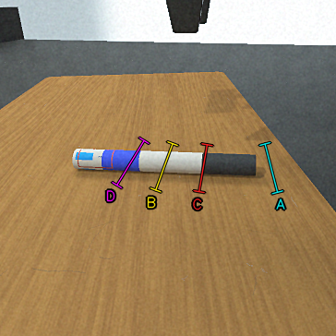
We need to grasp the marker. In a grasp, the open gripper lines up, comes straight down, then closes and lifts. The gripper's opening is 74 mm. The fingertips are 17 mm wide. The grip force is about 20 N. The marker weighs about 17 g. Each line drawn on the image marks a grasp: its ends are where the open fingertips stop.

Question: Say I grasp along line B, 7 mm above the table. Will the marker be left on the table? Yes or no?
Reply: No
